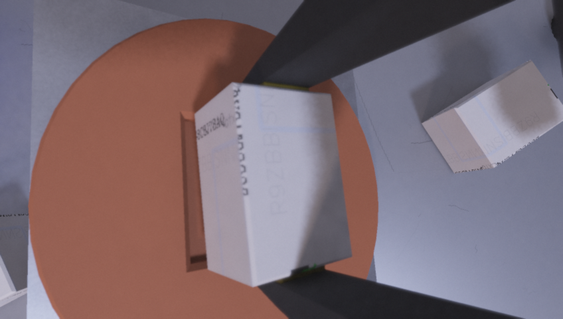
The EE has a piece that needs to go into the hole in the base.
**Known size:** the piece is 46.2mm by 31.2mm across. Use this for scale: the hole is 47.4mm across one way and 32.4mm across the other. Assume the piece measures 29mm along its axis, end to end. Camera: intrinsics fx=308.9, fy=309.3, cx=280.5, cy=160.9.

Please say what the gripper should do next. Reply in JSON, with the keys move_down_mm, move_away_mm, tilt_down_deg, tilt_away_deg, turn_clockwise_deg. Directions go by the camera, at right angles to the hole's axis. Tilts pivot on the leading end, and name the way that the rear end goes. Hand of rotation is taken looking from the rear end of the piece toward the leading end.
{"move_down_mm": -0.4, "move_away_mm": 0.2, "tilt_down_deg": 0, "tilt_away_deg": 0, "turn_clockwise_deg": 2}
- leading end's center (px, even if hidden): (246, 185)
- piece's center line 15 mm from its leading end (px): (270, 181)
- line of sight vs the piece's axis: 28°
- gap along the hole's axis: 0.0088 m
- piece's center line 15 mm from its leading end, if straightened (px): (270, 181)
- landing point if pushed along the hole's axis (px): (234, 187)
